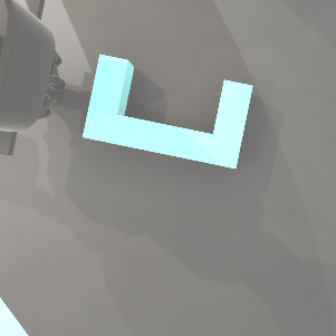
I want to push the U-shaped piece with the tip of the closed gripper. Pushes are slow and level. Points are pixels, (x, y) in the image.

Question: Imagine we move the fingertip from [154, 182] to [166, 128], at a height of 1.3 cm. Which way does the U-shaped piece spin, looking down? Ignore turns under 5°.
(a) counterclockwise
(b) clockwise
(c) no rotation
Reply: c
